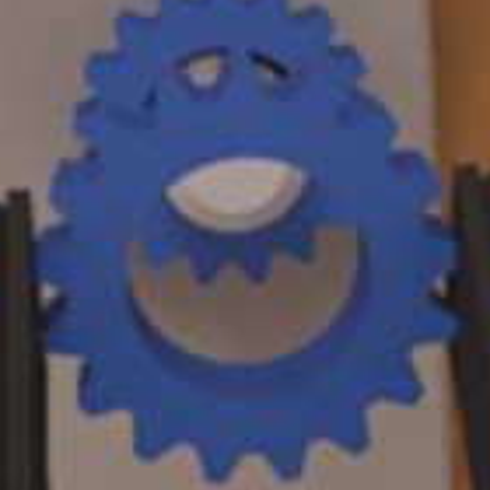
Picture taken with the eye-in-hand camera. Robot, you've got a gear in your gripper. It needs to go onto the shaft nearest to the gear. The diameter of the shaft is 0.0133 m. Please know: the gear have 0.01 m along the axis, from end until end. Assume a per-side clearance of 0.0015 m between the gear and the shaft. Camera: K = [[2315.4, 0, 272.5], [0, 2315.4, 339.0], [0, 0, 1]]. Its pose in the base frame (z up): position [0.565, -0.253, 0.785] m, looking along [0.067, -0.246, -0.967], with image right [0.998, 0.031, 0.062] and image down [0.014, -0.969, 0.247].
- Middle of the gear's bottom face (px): (242, 250)
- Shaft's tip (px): (234, 160)
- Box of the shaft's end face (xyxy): [181, 107, 287, 212]
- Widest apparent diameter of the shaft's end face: 107 px
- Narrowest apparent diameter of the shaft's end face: 104 px
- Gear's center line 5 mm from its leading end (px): (245, 265)
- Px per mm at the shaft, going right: 11.6

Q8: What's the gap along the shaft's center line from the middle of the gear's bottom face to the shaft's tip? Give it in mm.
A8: Hard to tell when looking along the axis: probably 21 to 42 mm. A look from the side would settle it.
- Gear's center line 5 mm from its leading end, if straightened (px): (245, 266)
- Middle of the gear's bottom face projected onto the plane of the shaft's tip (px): (220, 156)

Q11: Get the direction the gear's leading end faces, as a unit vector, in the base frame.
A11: [0.00, 0.00, -1.00]

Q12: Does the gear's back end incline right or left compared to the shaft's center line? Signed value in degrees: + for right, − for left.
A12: 0

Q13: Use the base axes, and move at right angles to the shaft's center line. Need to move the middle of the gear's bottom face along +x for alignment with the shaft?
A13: Yes

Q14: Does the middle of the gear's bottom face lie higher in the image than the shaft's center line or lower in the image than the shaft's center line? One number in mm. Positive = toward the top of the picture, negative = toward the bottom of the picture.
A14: 0.3

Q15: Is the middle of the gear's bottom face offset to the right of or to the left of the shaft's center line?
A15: Left

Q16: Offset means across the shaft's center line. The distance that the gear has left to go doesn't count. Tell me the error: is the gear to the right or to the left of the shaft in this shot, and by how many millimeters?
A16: To the left, 1.2 millimeters

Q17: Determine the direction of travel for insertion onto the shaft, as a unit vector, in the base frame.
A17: [0.00, 0.00, -1.00]
